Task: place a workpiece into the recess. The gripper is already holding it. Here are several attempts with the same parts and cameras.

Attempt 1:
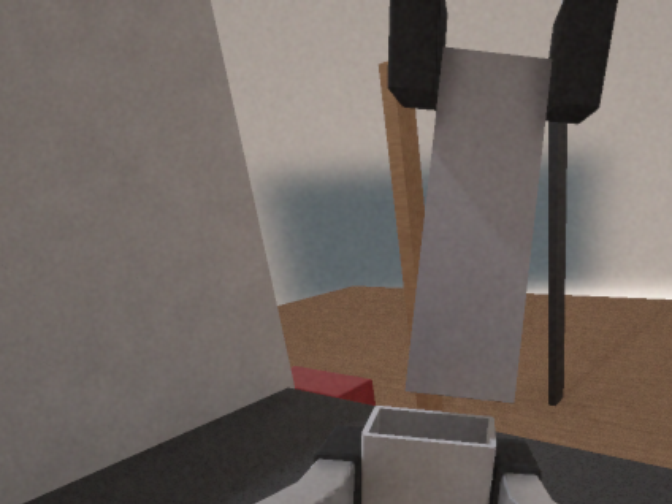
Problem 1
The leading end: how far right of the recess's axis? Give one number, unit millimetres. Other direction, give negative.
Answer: 5.5

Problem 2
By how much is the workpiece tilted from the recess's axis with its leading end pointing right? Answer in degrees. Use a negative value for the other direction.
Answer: -1

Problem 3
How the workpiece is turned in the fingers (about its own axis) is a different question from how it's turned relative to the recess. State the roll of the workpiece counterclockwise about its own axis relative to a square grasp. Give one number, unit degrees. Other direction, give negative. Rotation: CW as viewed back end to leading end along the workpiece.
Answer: 0

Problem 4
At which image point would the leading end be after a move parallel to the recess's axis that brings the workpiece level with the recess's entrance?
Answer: x=457, y=423

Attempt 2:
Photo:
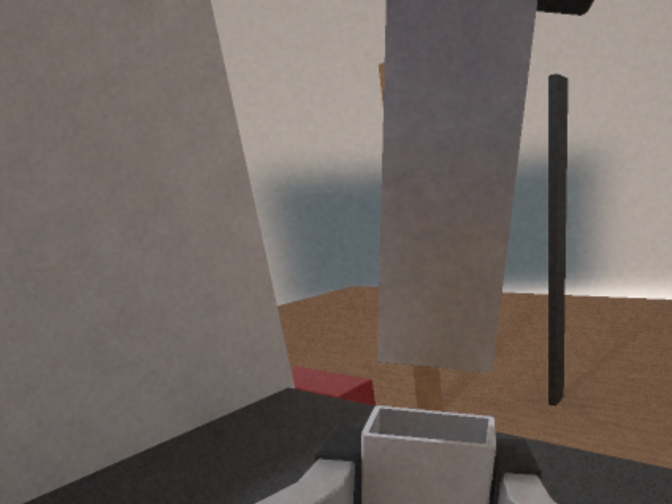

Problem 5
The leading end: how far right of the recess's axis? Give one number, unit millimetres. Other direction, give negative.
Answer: 0.0

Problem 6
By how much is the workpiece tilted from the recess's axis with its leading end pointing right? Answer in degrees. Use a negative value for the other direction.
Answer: 0

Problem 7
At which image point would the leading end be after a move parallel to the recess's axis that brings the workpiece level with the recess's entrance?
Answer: x=431, y=425

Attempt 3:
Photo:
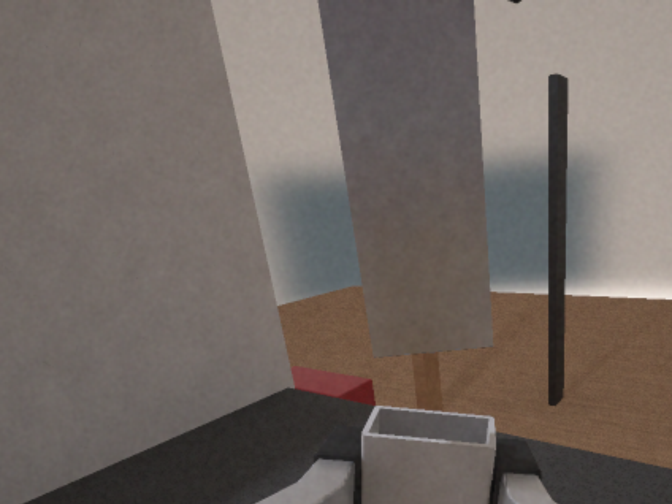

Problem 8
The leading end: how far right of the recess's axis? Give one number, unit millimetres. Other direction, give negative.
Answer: -0.9

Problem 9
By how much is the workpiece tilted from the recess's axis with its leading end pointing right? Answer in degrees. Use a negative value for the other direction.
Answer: 10

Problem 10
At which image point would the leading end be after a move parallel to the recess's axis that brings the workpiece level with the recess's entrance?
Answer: x=427, y=429

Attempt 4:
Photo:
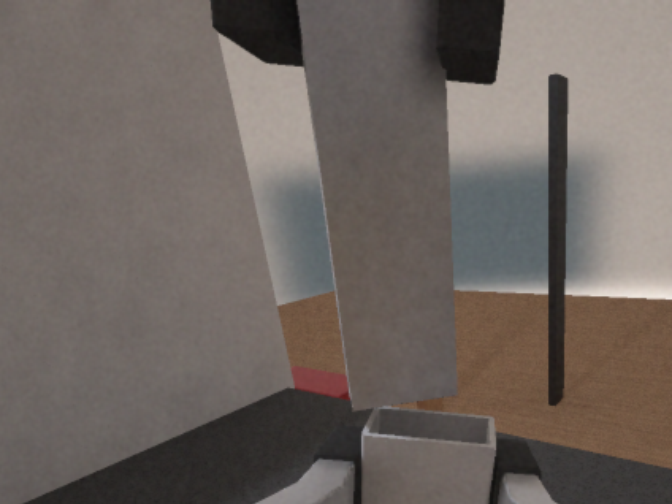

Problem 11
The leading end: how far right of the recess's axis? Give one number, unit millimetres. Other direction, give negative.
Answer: -6.9

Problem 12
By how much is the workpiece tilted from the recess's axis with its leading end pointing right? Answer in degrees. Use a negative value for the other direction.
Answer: 7

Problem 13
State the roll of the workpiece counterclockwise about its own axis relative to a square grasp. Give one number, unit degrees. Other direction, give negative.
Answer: 19

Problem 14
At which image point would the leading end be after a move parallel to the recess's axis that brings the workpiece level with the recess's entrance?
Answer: x=401, y=413

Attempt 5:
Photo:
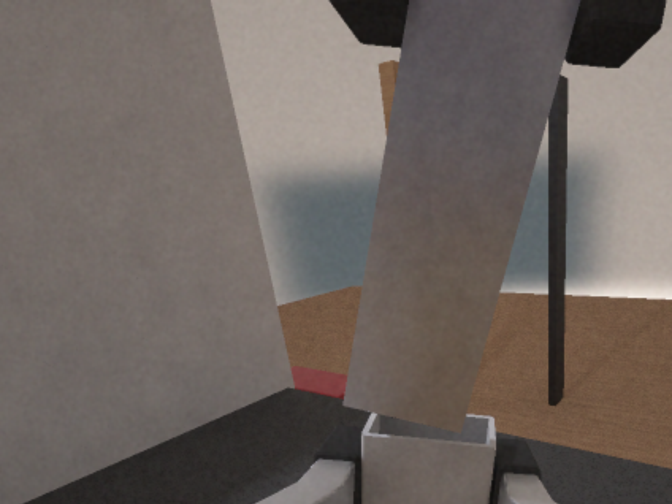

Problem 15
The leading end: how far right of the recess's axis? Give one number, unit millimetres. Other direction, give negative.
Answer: -5.6

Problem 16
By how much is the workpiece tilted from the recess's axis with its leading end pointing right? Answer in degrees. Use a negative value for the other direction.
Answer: -9

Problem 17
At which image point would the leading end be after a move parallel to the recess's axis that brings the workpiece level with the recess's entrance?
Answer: x=404, y=439
